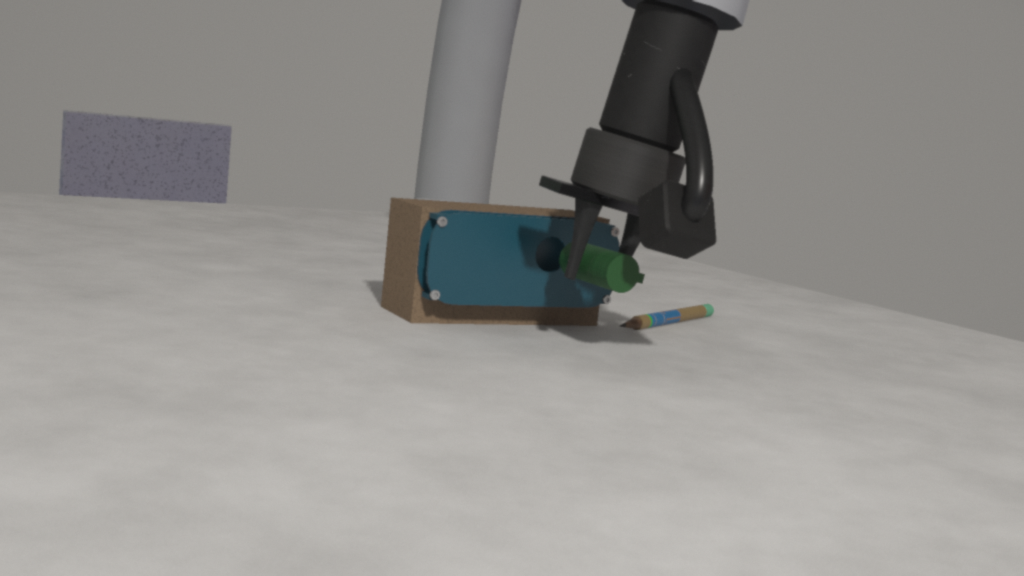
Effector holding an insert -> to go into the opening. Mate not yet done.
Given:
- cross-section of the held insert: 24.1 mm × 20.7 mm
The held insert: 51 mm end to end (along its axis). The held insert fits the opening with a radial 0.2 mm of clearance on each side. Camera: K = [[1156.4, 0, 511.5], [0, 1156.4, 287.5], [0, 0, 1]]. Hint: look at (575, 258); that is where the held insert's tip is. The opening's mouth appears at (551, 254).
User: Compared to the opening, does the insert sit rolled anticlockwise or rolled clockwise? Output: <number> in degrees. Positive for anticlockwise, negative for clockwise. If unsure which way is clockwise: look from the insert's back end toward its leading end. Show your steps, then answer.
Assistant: Across its leading end, its midline runs from (570, 276) to (580, 241)
Matched to the opening, that would run from (573, 276) to (577, 241)
So it's rolled about 10° clockwise
Answer: -10
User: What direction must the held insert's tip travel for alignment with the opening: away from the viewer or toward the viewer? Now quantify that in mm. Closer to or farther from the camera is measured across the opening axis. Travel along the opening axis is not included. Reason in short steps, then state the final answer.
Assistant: Leading end at (575, 258), opening at (551, 254)
Gap along the axis ≈ 30.7 mm
Pushed straight in, it lands at (549, 250)
Its miss has a component of 3.1 px toward the viewer
Scale that way ≈ 1.45 px/mm
Offset = 3.1 / 1.45 = 2.1 mm
Answer: 2.1 mm away
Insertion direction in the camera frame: [-0.45, -0.18, 0.87]
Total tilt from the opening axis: 0 degrees
